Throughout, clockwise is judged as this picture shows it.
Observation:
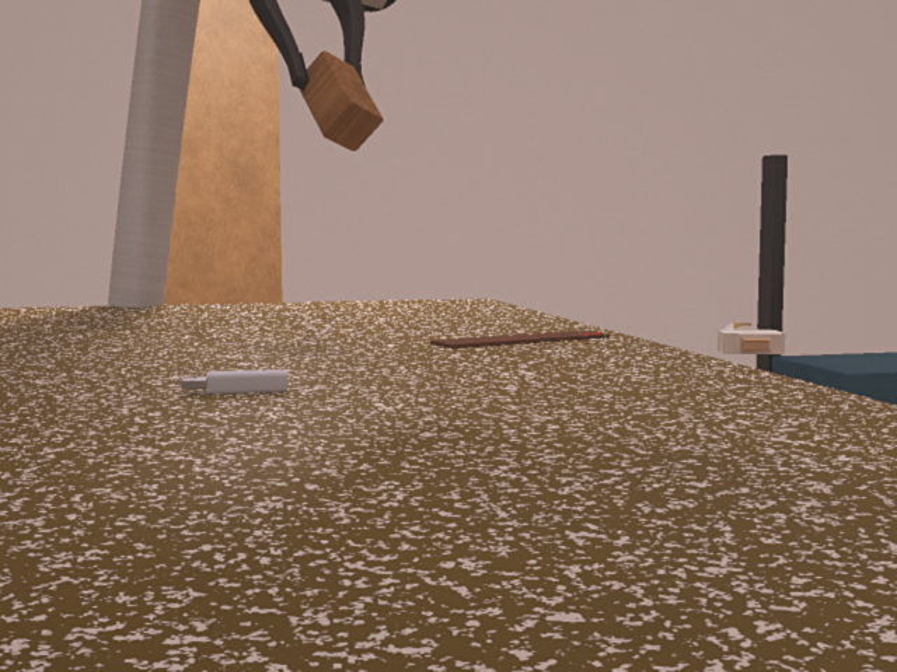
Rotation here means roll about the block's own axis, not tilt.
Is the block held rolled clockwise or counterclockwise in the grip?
Clockwise
